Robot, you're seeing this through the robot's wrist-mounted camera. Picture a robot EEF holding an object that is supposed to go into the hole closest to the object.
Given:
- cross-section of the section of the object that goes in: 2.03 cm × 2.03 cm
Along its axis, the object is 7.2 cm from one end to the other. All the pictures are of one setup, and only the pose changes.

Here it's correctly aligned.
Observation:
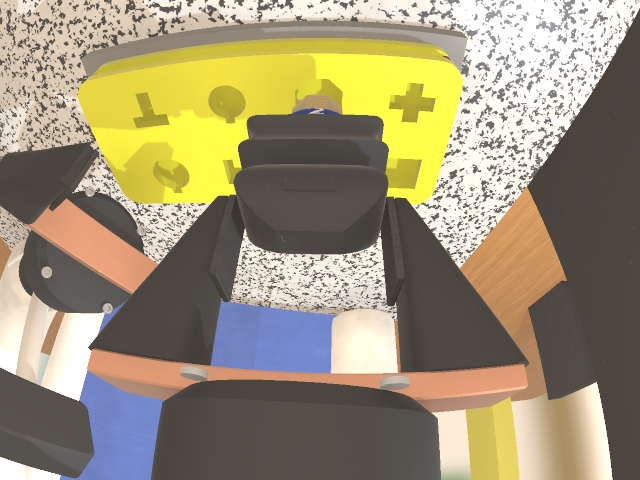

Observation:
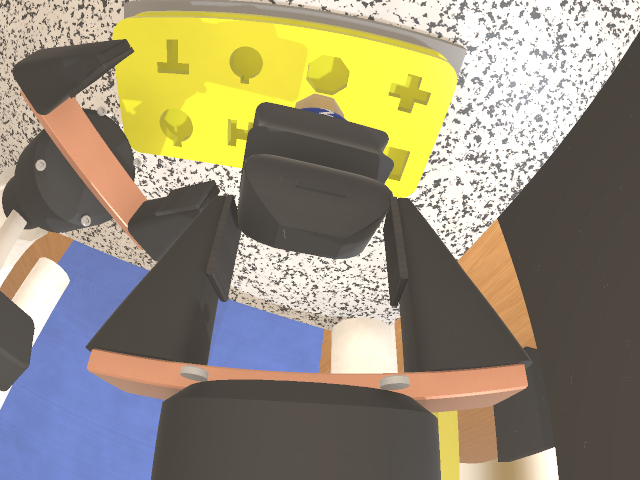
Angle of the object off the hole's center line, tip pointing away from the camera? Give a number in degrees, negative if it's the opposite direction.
-6
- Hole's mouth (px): [327, 75]
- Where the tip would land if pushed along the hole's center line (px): [325, 85]

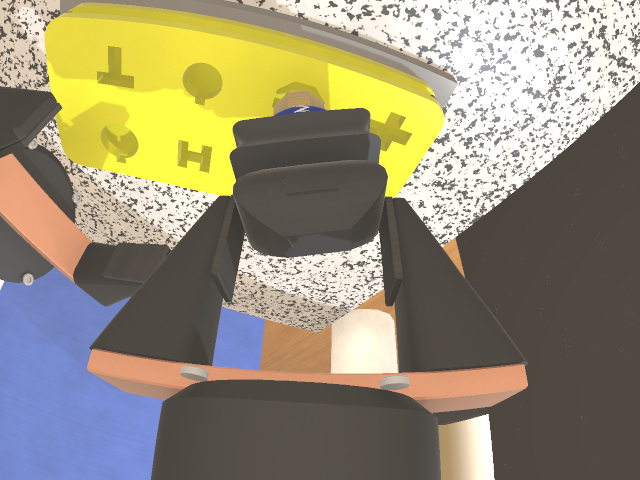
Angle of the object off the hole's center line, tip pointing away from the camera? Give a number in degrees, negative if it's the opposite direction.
-1
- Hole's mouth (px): [298, 104]
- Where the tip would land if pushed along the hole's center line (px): [298, 104]

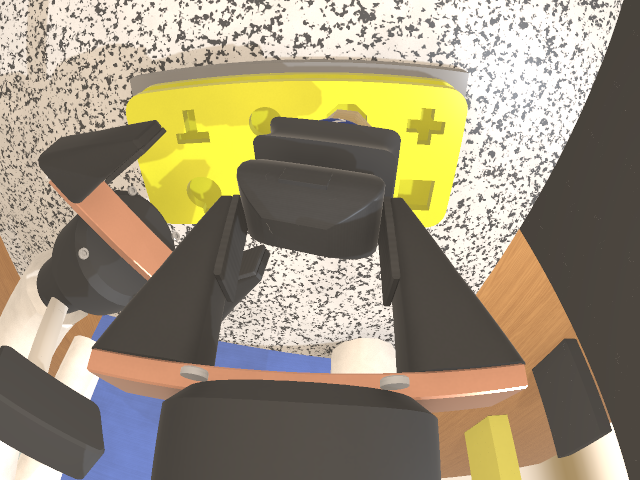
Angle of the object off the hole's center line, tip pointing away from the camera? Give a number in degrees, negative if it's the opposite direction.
-3
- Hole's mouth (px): [346, 122]
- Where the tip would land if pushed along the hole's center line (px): [347, 106]

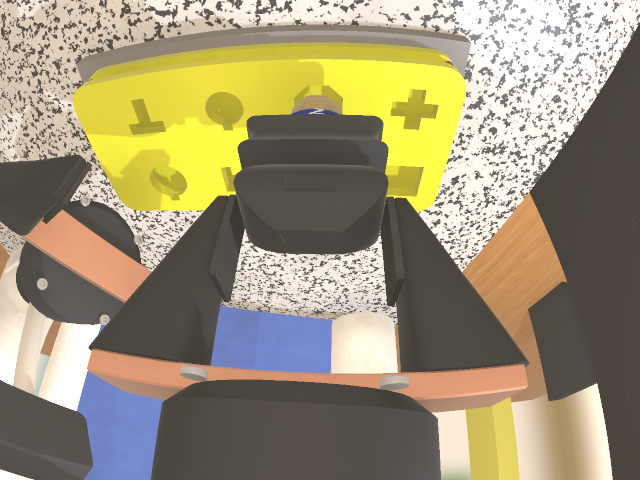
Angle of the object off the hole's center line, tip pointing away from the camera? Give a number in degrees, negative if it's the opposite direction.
0
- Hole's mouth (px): [318, 106]
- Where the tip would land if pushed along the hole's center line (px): [317, 106]

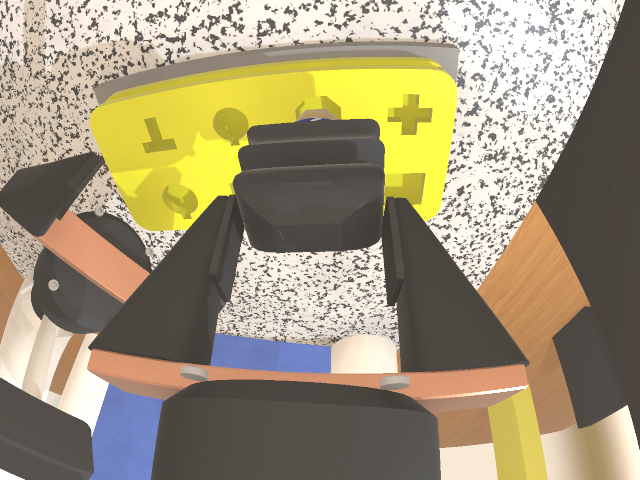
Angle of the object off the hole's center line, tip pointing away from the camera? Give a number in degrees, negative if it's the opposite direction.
0
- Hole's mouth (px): [318, 117]
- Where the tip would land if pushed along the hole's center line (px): [319, 116]
